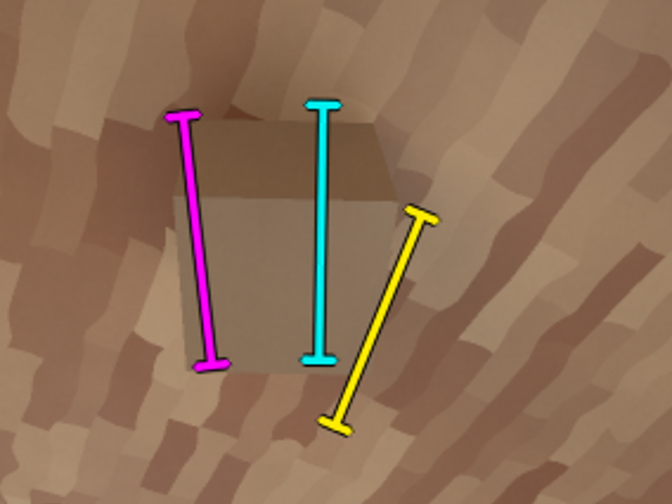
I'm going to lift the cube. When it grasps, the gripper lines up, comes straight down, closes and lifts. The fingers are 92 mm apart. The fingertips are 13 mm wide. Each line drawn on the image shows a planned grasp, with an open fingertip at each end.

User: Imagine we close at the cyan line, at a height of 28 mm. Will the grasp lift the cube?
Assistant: Yes
